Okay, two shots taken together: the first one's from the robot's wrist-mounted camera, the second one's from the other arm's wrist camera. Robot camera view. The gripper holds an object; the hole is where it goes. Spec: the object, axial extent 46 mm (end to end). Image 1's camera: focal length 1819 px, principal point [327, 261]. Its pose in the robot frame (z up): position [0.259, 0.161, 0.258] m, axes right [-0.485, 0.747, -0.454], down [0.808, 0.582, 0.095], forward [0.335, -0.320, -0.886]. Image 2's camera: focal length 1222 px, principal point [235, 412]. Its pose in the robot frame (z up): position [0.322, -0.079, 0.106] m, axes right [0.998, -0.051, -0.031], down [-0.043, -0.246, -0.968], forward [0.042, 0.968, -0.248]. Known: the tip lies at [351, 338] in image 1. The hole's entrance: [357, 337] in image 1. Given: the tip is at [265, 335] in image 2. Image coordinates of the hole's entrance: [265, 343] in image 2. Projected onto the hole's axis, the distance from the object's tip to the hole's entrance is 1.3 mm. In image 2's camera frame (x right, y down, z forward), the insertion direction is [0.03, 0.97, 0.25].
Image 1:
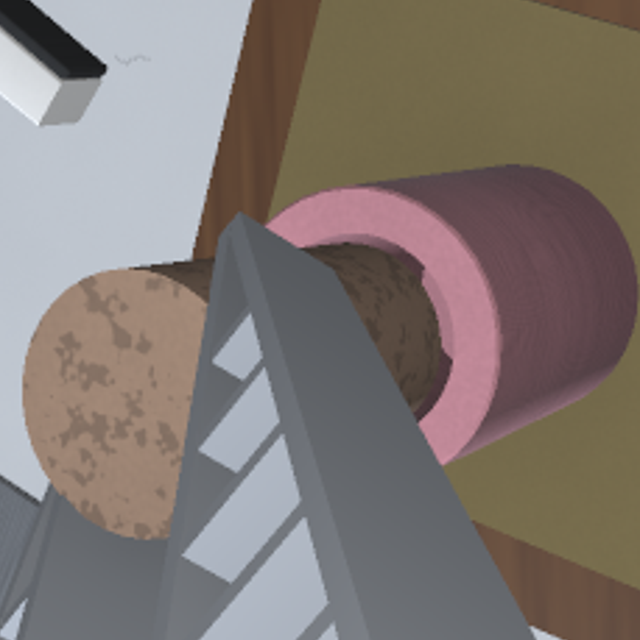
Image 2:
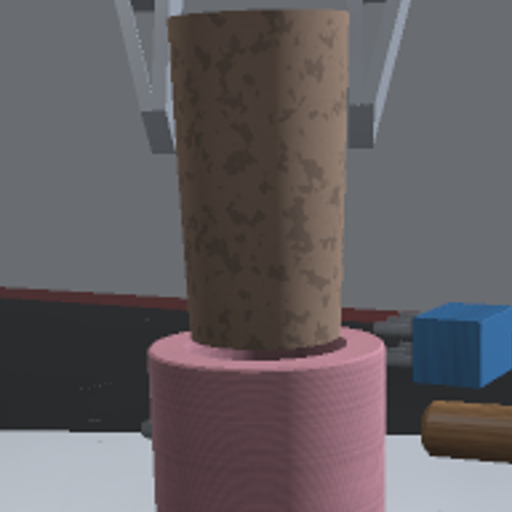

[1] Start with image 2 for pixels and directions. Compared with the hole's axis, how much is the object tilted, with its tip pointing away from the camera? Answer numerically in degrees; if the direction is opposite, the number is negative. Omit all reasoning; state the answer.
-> 0.0
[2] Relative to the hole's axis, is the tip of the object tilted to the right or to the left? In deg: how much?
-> Left, 0.1 degrees
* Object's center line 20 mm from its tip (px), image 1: [267, 364]
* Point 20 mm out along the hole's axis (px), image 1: [274, 362]
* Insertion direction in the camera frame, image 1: [0.45, -0.09, 0.89]
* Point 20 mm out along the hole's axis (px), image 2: [262, 209]
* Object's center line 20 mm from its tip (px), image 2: [262, 200]
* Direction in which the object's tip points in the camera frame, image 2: [0.03, 0.97, 0.25]
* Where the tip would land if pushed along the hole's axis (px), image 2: [265, 344]
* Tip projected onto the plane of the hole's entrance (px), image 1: [357, 337]
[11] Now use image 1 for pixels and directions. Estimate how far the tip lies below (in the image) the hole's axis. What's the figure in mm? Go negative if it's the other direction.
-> 0.0
